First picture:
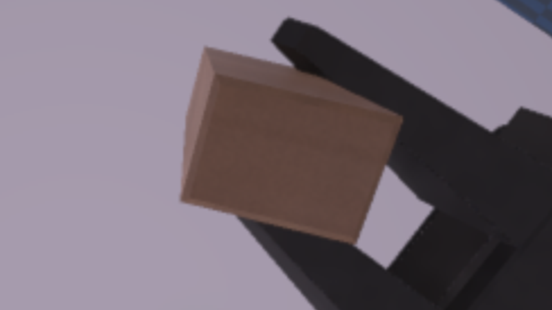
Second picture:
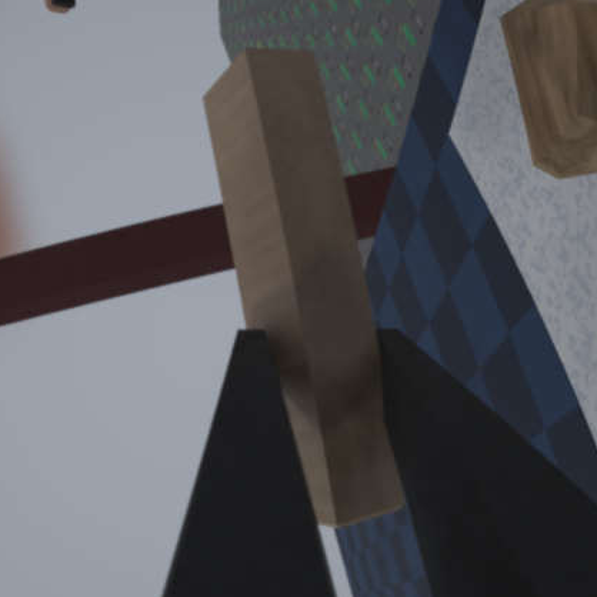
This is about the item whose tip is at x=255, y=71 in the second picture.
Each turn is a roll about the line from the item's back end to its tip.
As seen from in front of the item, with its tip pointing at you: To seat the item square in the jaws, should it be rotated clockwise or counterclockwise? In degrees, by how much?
clockwise, 20.4°
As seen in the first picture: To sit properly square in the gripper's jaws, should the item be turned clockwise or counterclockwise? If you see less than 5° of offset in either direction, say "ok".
clockwise
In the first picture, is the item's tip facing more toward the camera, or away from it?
toward
